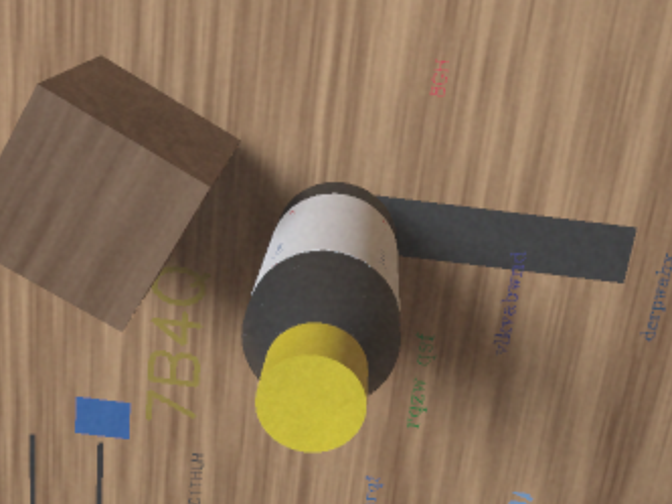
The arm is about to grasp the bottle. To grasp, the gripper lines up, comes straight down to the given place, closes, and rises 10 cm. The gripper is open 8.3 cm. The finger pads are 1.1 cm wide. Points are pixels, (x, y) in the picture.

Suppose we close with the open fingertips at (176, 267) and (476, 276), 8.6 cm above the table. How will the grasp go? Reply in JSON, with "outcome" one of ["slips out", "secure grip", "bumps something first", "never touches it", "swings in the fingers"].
{"outcome": "slips out"}
